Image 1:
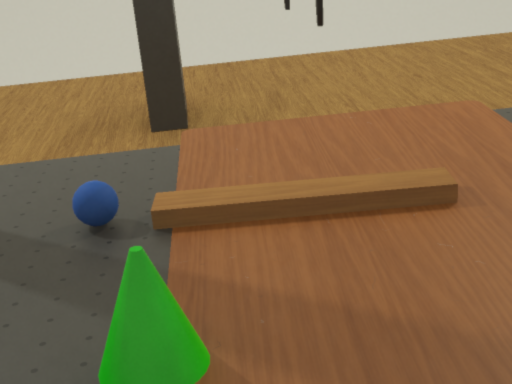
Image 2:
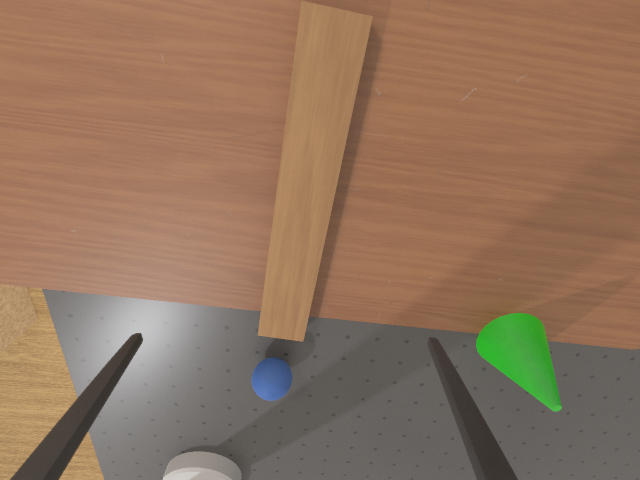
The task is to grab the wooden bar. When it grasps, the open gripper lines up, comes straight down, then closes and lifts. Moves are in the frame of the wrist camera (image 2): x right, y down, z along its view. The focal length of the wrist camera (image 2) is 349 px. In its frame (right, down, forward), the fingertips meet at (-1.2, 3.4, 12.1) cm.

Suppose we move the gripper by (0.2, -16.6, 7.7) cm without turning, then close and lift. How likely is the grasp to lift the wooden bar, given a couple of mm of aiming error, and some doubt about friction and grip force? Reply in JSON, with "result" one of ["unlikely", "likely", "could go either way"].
{"result": "unlikely"}

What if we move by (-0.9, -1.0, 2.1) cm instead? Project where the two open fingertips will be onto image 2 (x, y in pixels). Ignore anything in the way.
(146, 298) and (389, 302)

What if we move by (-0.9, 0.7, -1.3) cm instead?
(90, 371) and (410, 376)

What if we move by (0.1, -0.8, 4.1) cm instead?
(189, 295) and (403, 298)

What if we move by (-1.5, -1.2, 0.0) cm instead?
(99, 301) and (385, 305)
